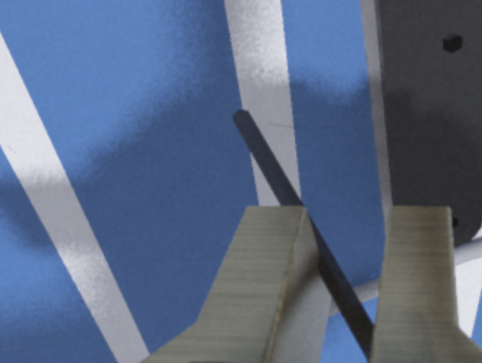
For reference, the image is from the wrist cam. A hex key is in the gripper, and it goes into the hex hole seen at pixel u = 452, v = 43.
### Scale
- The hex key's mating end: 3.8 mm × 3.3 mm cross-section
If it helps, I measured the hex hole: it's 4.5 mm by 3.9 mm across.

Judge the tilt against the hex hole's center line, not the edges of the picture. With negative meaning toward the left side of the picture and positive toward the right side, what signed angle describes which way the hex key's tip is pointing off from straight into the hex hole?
-17.7°
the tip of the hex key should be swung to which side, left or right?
right
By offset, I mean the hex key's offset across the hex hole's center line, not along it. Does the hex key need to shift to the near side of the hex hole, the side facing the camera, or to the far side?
near
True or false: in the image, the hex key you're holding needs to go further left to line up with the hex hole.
False
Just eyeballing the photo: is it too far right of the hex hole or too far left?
It's too far left.
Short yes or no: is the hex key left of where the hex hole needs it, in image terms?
Yes
